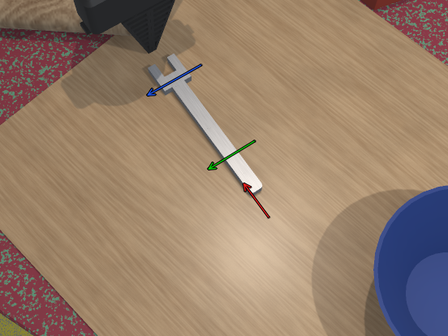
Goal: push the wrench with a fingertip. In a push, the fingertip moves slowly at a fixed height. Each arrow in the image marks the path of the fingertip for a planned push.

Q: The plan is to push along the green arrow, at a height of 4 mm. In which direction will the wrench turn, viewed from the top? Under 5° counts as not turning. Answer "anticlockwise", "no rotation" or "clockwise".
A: clockwise

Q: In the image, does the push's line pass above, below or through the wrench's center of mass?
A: Below it

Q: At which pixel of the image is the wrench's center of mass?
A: (202, 118)

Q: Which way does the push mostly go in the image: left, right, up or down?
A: left

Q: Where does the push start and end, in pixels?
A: From (254, 141) to (208, 168)
